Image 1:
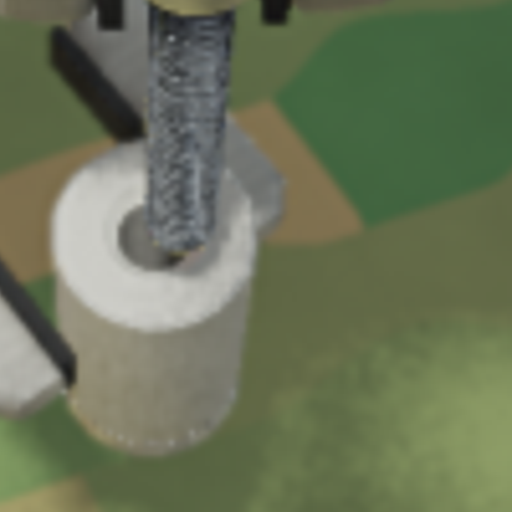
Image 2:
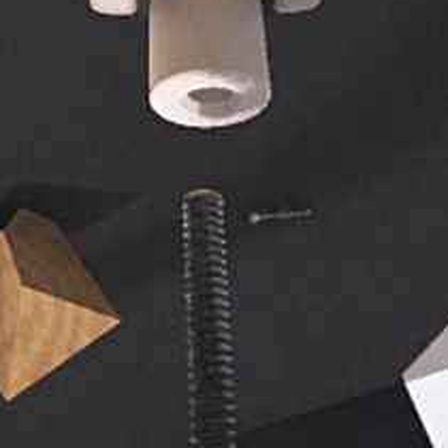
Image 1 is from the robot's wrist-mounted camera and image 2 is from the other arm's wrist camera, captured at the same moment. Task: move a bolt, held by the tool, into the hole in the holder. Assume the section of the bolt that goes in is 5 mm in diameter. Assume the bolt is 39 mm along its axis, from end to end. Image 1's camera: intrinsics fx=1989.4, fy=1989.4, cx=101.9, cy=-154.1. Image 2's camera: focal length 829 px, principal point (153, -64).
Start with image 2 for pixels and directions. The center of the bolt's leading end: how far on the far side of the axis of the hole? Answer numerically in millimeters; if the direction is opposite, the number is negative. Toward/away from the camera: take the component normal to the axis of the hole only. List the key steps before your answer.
Image 2: tip at (202, 197), hole at (210, 101)
Image 1: tip at (180, 221), hole at (154, 230)
Let g be the gap along the axis, d the offset away from image 2's camera, and s the offset to the right in image 2
s ≈ -1.6 mm
In image 2 it looks 11.2 mm out along the axis: 0.89 g + 0.45 d = 11.2
In image 1 it looks 0.7 mm out along the axis: 0.41 g - 0.65 d + 0.64 s = 0.7
Solving: g = 10.6 mm, d = 4.0 mm
So: +4.0
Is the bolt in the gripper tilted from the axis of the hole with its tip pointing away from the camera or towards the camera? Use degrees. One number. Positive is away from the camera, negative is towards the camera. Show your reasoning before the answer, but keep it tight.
If it were straight, the bolt would be seen about 69° from end-on
It's seen about 69° from end-on
Its tail end leans 69 - 69 = 0°
So: 0
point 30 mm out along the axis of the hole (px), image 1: (162, 23)
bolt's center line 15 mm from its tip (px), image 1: (186, 117)
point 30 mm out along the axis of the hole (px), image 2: (226, 370)
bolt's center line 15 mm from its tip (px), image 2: (209, 332)
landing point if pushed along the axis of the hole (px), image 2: (198, 116)
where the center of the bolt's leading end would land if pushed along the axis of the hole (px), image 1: (176, 282)
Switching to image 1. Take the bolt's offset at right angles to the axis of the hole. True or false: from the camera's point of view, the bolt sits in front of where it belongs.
True
